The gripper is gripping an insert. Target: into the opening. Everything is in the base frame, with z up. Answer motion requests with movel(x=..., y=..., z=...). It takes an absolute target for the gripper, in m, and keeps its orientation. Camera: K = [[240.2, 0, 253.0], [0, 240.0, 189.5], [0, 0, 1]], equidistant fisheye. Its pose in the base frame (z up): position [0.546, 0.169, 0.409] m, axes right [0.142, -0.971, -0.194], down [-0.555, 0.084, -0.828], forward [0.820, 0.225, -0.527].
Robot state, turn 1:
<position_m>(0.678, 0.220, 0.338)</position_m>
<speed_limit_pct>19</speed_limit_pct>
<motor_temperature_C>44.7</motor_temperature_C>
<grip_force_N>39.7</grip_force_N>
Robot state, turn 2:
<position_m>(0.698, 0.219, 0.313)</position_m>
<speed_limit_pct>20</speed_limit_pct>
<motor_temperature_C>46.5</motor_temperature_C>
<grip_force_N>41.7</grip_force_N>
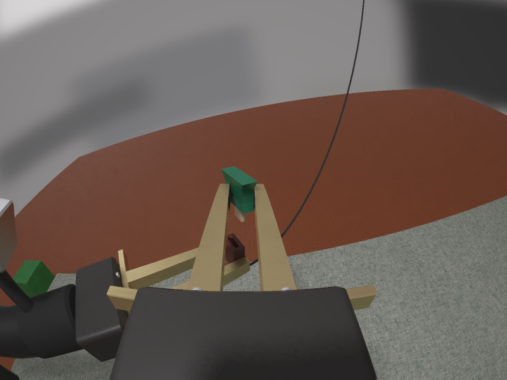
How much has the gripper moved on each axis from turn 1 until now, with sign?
(0.020, -0.001, -0.025)
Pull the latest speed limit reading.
20%
